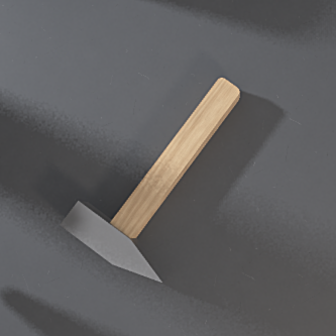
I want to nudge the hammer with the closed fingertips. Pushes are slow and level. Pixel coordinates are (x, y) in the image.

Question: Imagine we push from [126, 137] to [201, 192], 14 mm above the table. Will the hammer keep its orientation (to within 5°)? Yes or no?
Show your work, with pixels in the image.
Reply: In the image, it goes mostly right.
The center of mass is at [117, 231].
The push's line passes above the center of mass.
Pushing right, above the center of mass, turns it clockwise.
Answer: No
